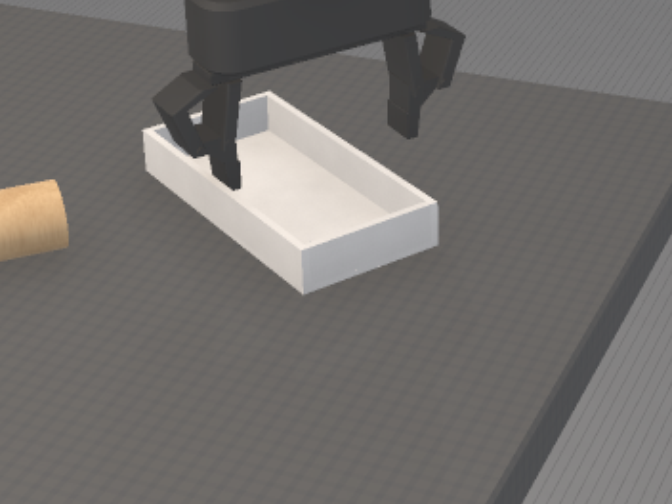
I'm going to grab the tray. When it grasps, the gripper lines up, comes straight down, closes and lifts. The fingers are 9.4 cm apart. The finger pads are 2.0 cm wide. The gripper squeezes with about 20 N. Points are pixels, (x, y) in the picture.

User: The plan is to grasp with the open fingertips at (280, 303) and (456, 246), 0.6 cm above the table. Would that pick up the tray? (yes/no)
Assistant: no
